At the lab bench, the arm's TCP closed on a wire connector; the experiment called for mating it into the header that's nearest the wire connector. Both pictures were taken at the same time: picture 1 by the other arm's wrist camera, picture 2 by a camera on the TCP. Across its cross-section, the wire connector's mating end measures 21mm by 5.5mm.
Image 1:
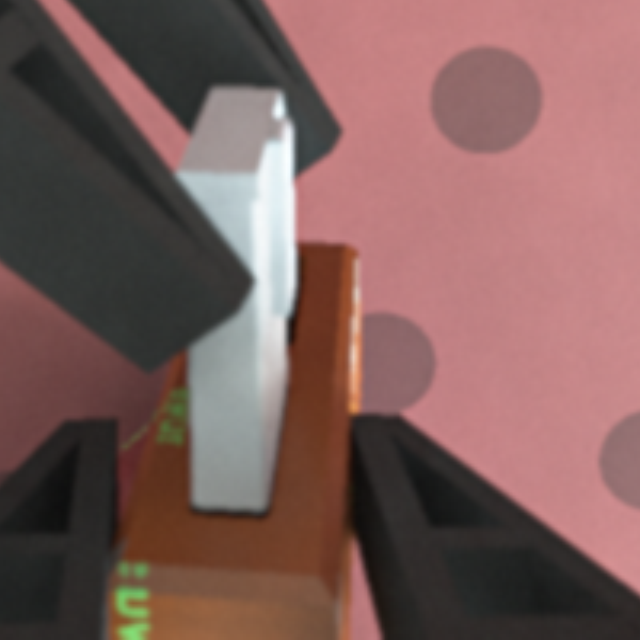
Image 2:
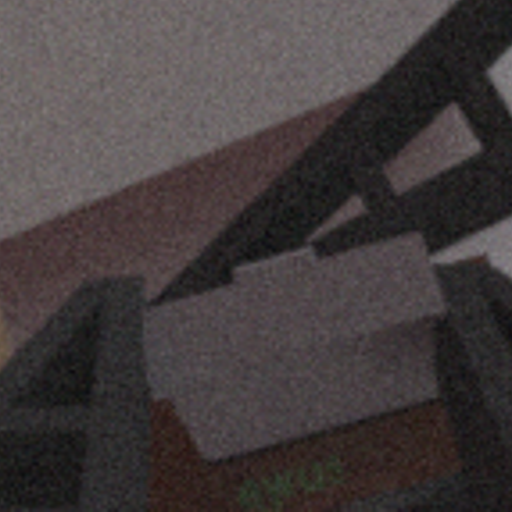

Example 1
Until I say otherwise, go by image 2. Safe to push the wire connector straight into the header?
Yes. It's lined up and straight, so slide it straight in.
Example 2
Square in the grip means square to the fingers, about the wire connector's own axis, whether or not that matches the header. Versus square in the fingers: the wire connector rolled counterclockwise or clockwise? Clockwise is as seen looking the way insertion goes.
Counterclockwise
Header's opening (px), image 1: (242, 442)
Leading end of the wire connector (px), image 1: (243, 440)
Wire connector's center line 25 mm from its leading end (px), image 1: (234, 140)
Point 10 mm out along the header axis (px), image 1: (238, 325)
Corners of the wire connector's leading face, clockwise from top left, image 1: (224, 378), (286, 381), (267, 514), (192, 509)
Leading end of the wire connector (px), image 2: (314, 396)
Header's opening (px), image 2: (314, 398)
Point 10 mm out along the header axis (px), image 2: (305, 369)
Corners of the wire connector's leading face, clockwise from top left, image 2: (190, 397), (420, 331), (442, 396), (205, 463)
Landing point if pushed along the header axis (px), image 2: (314, 397)
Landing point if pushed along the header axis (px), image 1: (243, 442)
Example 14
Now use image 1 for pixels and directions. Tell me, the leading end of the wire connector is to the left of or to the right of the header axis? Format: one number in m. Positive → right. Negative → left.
0.0001
